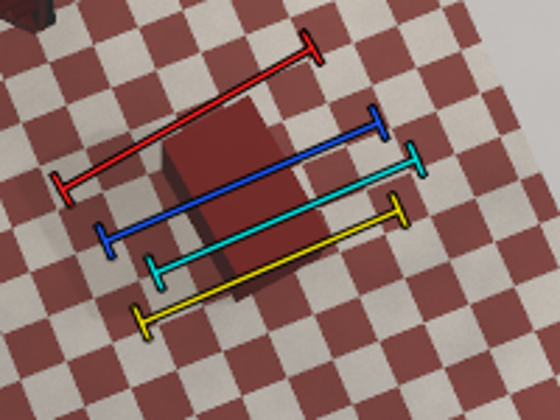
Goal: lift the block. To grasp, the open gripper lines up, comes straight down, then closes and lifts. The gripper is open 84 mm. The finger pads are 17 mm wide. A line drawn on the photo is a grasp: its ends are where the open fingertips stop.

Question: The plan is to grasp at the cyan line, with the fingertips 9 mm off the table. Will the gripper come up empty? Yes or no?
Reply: No
